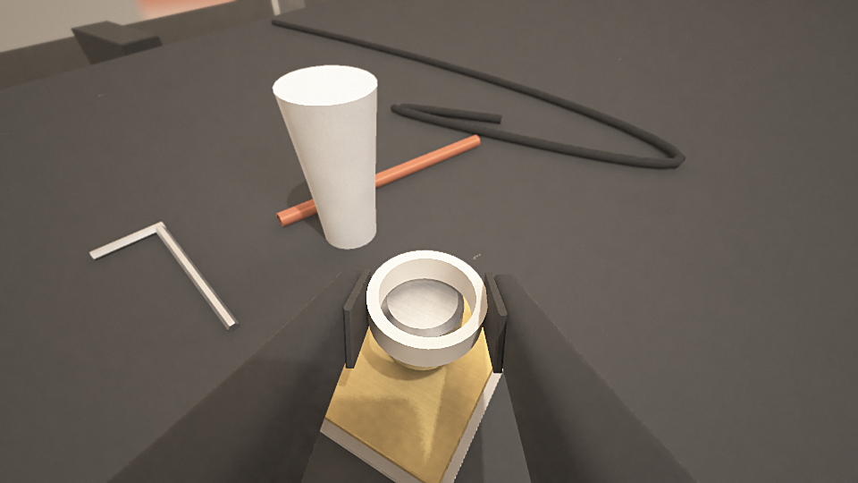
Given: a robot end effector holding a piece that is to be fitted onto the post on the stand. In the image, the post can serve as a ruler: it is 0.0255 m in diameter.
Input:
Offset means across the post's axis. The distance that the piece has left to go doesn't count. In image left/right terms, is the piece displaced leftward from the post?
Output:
No

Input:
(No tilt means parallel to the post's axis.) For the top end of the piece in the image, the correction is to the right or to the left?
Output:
left

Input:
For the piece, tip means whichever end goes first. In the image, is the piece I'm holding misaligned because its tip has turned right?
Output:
No

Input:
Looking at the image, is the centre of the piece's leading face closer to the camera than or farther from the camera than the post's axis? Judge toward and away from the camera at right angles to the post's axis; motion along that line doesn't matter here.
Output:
Closer

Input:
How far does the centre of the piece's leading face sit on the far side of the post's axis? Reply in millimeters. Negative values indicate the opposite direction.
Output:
-6.7

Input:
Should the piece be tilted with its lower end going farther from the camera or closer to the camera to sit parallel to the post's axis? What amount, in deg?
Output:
Closer, 0.7°

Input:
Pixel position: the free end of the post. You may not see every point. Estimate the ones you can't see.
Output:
x=422, y=298

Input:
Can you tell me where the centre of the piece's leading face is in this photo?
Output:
x=425, y=313

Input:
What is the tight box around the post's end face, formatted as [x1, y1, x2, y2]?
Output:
[387, 271, 458, 328]

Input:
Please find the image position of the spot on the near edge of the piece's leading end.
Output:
x=425, y=367

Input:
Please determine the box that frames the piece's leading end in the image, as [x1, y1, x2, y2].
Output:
[368, 270, 482, 366]

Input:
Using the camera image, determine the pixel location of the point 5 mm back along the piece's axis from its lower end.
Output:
x=426, y=303

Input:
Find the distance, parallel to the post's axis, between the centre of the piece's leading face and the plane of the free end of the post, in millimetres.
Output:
1.5 mm

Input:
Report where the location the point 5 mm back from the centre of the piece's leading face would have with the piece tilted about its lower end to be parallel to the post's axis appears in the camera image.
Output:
x=426, y=303

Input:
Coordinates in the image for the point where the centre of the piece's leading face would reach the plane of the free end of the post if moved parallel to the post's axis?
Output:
x=425, y=316
